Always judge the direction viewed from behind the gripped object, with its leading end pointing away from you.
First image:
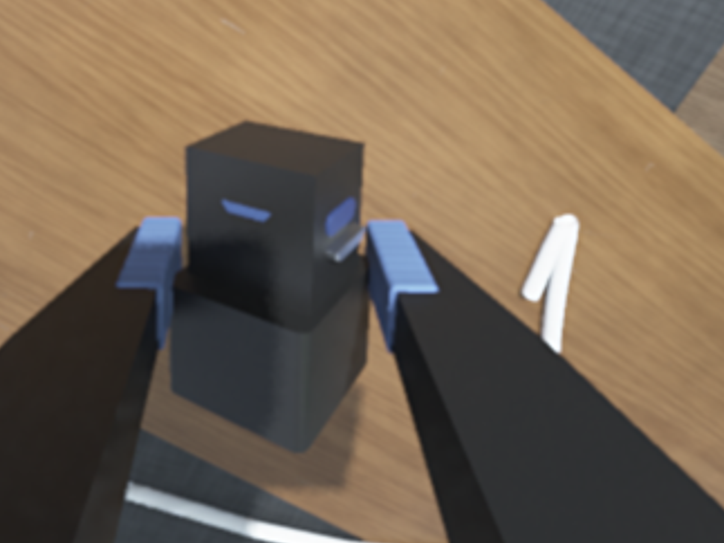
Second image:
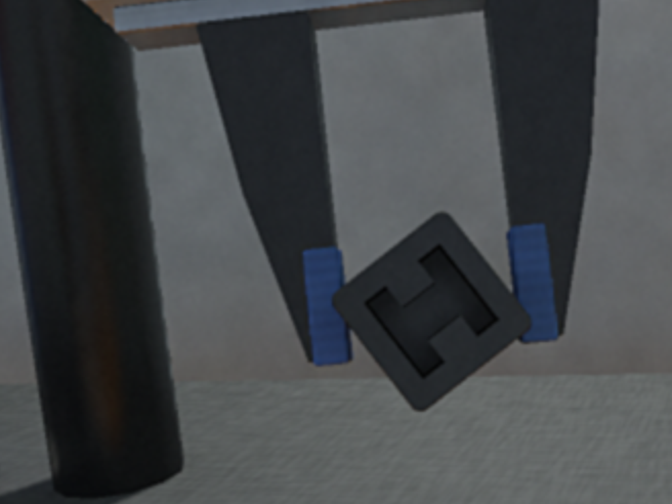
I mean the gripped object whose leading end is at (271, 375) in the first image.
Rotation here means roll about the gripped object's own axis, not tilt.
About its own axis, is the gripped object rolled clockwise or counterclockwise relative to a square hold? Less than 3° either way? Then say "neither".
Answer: clockwise
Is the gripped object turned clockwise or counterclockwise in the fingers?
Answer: clockwise
